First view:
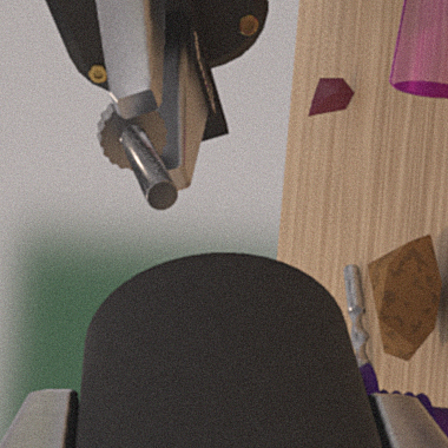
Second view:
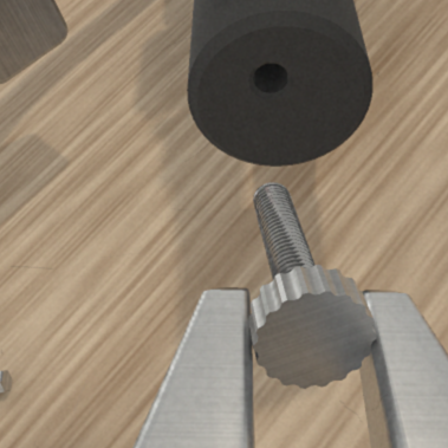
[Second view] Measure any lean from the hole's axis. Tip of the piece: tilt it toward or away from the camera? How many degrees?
Toward, 13°
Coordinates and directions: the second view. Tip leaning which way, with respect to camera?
Away from the camera.
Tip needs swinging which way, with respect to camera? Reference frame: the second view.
Toward the camera.
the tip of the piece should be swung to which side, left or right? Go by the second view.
right
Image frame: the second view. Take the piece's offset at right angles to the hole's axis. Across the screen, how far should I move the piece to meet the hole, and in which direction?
1.1 mm to the right
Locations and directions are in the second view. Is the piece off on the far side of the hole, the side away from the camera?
No
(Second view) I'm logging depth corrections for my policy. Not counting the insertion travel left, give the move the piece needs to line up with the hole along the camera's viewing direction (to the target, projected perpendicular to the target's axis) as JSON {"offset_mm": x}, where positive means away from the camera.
{"offset_mm": 1.3}
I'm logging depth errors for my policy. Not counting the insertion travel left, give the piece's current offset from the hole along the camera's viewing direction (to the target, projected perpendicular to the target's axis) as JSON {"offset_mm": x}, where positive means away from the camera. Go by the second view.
{"offset_mm": -1.3}
